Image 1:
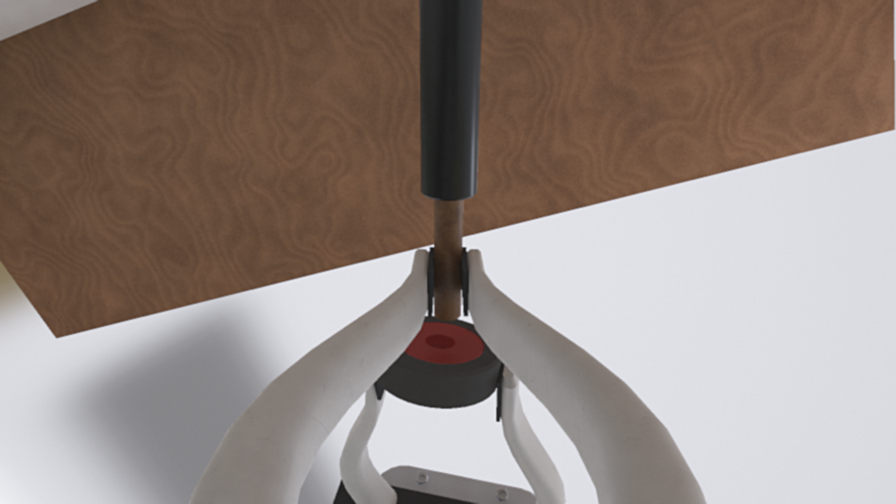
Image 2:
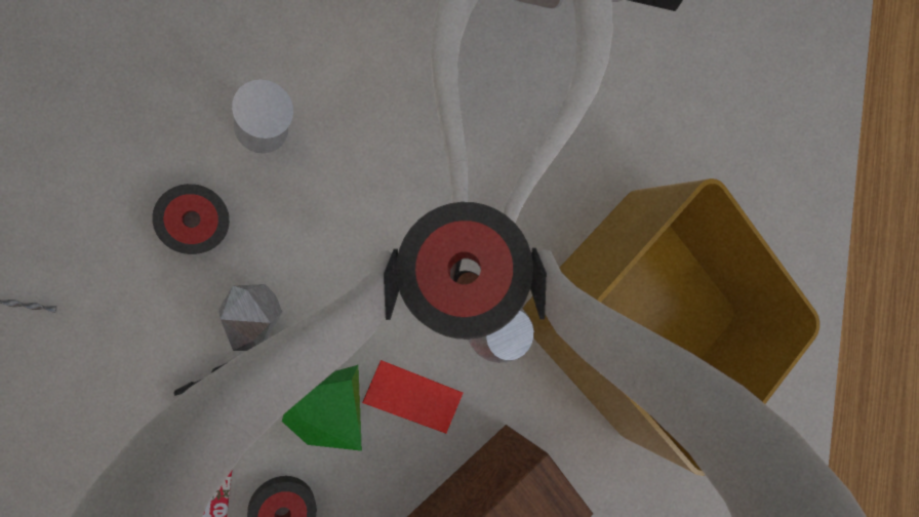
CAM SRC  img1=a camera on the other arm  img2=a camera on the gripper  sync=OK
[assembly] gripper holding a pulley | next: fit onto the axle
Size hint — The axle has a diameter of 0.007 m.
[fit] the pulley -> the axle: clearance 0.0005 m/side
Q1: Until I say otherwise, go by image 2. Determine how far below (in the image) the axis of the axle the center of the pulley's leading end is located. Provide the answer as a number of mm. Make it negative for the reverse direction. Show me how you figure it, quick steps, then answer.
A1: Leading end at (465, 274), axle at (469, 285)
Gap along the axis ≈ 6.9 mm
Pushed straight on, it lands at (464, 276)
Its miss has a component of 9.3 px up in the image
Scale that way ≈ 3.79 px/mm
Offset = 9.3 / 3.79 = 2.5 mm
=> -2.5
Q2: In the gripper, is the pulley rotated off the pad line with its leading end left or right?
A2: right
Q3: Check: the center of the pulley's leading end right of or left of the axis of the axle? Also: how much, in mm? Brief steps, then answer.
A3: Leading end at (465, 274), axle at (469, 285)
Gap along the axis ≈ 6.9 mm
Pushed straight on, it lands at (464, 276)
Its miss has a component of 4.8 px left
Scale that way ≈ 3.79 px/mm
Offset = 4.8 / 3.79 = 1.3 mm
=> left, 1.3 mm
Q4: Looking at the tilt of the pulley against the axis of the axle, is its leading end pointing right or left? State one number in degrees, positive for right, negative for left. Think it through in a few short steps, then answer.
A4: Leading end at (465, 274)
10 mm back along its center line: (464, 267)
If it were straight, that would be at (467, 271)
The difference has a component of 3.3 px left
At about 4.24 px/mm, that's 3.3 / 4.24 = 0.8 mm
Its tail end leans asin(0.8 / 10) = 5° that way, so its leading end points right
=> +5
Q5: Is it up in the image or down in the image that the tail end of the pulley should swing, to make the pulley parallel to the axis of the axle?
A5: down
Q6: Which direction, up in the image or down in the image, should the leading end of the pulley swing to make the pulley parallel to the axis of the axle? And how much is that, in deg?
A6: up, 5°
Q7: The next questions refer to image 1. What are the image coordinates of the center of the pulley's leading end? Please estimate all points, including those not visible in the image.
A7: (440, 341)
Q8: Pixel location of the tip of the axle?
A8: (447, 314)
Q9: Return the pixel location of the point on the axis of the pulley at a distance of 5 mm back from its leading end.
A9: (438, 358)
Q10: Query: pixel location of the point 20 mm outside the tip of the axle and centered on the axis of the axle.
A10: (446, 379)
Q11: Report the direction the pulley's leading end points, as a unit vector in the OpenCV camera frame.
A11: [0.10, -0.94, -0.31]
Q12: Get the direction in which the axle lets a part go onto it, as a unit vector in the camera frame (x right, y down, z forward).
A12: [0.01, -0.92, -0.38]
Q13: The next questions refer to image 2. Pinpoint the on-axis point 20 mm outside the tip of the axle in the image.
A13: (473, 280)
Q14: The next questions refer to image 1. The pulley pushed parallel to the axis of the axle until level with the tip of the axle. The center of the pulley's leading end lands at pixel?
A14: (440, 318)
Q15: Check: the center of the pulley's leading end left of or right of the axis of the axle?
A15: left
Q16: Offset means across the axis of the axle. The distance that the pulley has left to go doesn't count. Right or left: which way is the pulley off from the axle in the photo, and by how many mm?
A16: Left, 1.8 mm
